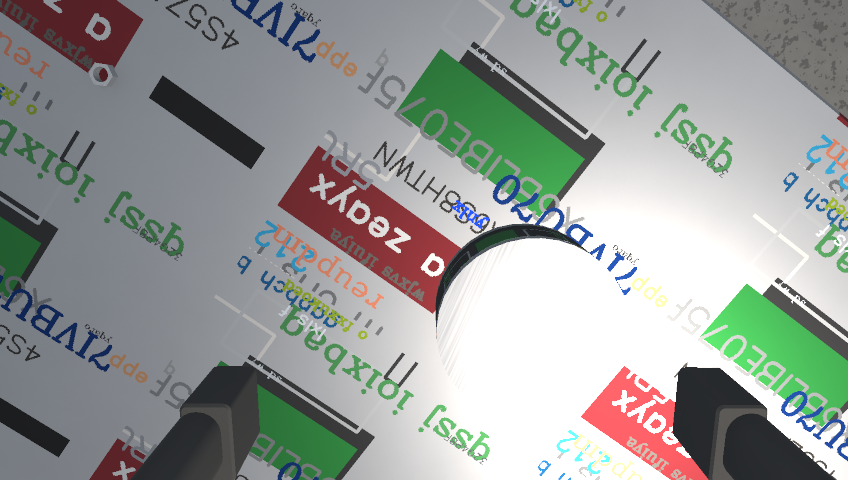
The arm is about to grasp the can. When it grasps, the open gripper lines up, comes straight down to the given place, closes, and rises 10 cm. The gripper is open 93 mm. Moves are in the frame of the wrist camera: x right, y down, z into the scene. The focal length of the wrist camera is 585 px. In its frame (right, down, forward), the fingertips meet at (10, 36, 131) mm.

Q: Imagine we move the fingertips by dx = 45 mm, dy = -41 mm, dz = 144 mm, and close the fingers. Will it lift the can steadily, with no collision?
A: No
